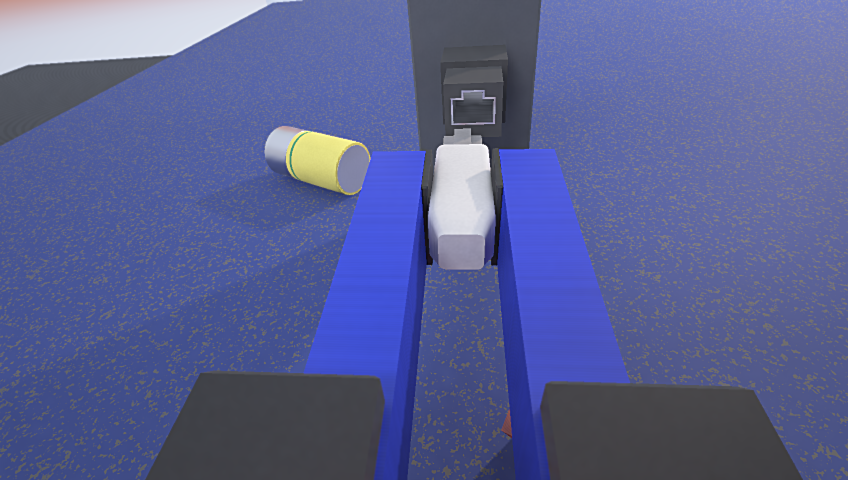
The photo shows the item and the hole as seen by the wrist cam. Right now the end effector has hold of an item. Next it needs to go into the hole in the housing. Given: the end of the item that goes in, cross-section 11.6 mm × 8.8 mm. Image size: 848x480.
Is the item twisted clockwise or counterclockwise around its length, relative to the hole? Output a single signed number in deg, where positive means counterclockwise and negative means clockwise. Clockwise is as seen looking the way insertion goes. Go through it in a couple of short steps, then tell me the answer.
Across its leading end, its midline runs from (444, 145) to (481, 145)
Matched to the hole, that would run from (444, 145) to (481, 144)
So it's rolled about 1° clockwise
So: -1

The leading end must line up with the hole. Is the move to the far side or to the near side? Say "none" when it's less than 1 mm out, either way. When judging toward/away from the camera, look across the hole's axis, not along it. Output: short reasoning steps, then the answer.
Leading end at (462, 145), hole at (473, 111)
Gap along the axis ≈ 2.8 mm
Pushed straight in, it lands at (462, 141)
Its miss has a component of 30.6 px to the far side
Scale that way ≈ 3.05 px/mm
Offset = 30.6 / 3.05 = 10.0 mm
So: near side

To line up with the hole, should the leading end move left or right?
right

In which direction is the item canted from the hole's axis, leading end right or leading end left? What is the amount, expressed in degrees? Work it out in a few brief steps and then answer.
Leading end at (462, 145)
50 mm back along its center line: (461, 235)
If it were straight, that would be at (454, 241)
The difference has a component of 6.2 px right
At about 4.51 px/mm, that's 6.2 / 4.51 = 1.4 mm
Its rear end leans asin(1.4 / 50) = 2° that way, so its leading end points left
So: left, 2°

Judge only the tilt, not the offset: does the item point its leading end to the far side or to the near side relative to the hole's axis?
far side

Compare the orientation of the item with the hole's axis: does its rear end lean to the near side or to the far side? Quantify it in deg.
near side, 2°

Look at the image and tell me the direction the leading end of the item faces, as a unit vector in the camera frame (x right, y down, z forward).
[0.08, -0.58, 0.81]

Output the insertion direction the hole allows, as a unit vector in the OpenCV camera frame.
[0.11, -0.61, 0.79]

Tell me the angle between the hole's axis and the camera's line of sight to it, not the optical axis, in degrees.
21°
